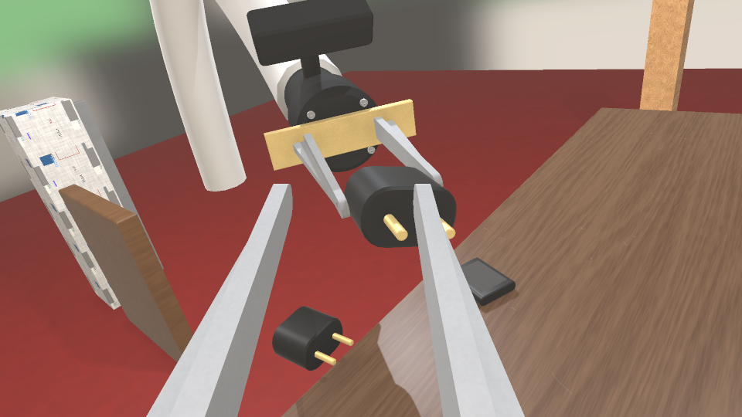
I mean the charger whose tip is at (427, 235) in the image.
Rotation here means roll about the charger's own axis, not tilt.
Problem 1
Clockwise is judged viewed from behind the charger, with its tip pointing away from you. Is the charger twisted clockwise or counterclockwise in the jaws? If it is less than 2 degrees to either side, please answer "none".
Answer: Counterclockwise
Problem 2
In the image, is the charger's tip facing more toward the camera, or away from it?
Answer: Toward
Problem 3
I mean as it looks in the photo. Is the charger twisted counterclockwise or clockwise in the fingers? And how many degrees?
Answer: Clockwise, 15 degrees
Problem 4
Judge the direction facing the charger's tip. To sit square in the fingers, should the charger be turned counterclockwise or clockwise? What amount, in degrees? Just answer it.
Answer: Counterclockwise, 15 degrees
